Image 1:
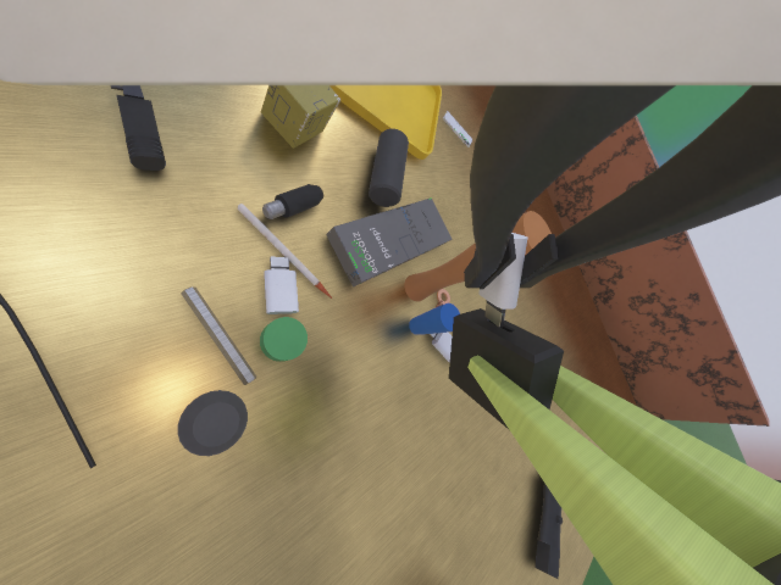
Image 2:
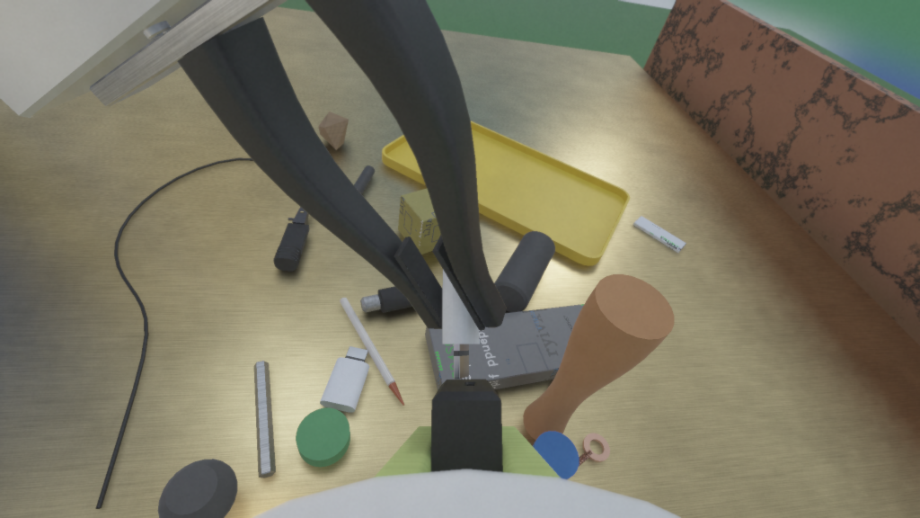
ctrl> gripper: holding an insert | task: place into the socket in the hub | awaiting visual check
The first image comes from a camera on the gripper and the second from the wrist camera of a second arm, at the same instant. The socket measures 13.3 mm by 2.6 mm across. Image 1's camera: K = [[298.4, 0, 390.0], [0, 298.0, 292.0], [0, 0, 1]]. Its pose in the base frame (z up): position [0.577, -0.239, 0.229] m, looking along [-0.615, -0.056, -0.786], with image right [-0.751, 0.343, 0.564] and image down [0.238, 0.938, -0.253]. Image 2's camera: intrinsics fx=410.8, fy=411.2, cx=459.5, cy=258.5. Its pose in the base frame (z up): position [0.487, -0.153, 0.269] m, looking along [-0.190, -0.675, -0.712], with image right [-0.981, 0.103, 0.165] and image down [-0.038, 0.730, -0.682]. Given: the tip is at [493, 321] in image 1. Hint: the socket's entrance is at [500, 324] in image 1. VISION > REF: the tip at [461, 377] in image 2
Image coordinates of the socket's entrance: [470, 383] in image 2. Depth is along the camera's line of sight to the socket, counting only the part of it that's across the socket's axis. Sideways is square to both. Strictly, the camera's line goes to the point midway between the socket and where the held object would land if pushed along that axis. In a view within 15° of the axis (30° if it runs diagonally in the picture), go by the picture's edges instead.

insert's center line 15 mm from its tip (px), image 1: [497, 291]
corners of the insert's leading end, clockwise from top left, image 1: [484, 316], [488, 315], [503, 327], [499, 327]
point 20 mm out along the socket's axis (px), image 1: [506, 284]
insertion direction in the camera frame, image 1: [0.00, 0.93, 0.36]
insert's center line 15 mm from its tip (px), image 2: [461, 332]
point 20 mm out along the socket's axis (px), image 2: [470, 322]
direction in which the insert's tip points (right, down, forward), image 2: [0.00, 0.98, -0.21]
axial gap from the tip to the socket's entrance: 0.18 cm
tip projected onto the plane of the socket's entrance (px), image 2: [461, 383]
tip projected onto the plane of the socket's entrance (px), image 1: [493, 324]

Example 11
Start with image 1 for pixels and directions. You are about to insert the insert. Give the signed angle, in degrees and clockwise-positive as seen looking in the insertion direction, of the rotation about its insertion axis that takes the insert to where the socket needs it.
-14.7°

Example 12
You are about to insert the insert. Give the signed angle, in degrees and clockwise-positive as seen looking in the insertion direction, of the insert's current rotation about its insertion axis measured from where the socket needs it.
+14.7°

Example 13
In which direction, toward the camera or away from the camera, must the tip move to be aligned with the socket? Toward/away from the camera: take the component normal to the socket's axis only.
away

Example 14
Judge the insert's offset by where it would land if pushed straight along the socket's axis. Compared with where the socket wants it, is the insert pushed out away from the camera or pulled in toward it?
Pulled in

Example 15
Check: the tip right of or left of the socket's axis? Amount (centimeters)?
left, 0.31 cm

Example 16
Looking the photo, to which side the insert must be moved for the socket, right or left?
Right

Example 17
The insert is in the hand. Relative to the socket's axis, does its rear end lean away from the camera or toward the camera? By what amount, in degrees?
0.0°

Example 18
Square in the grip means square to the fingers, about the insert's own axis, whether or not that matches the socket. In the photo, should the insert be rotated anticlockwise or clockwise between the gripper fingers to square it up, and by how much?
It should be rotated 14.5° clockwise between the fingers.

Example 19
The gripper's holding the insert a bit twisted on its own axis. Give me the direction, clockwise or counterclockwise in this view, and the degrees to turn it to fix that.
Clockwise, 14.5°
